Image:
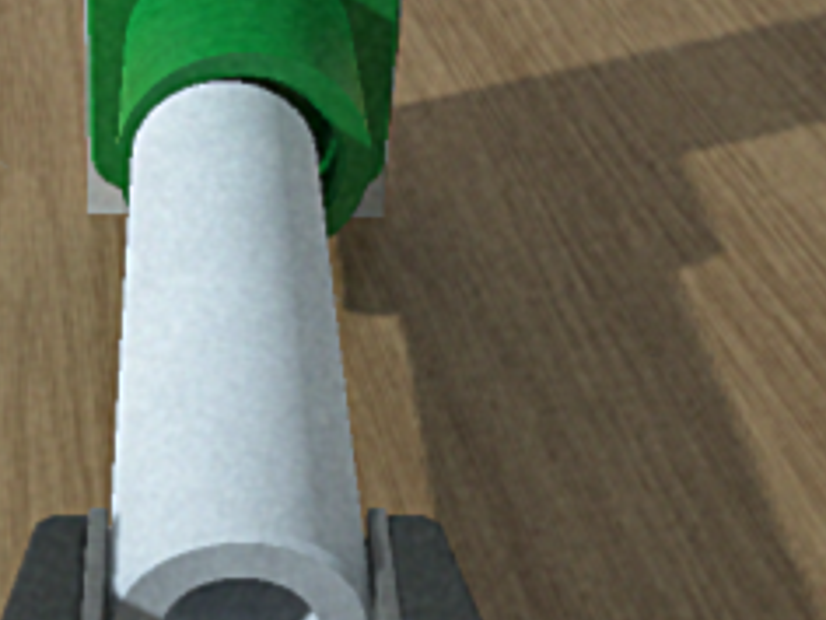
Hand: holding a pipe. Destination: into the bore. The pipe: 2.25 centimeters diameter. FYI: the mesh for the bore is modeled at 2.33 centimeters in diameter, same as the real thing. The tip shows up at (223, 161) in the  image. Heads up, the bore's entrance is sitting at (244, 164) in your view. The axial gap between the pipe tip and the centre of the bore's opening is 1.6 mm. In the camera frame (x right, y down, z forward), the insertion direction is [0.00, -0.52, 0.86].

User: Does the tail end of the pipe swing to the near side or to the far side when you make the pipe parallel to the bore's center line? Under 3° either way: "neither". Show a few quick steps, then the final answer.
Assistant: Tip at (223, 161)
50 mm back along its center line: (233, 447)
If it were straight, that would be at (232, 445)
The difference has a component of 2.1 px to the far side
At about 7.88 px/mm, that's 2.1 / 7.88 = 0.3 mm
Its tail end leans asin(0.3 / 50) = 0° that way
Answer: neither

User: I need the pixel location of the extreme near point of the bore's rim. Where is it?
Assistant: (241, 82)

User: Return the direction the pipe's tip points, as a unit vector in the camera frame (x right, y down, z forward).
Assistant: [0.00, -0.52, 0.85]

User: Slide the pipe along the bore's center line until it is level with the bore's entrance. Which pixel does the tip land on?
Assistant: (223, 154)
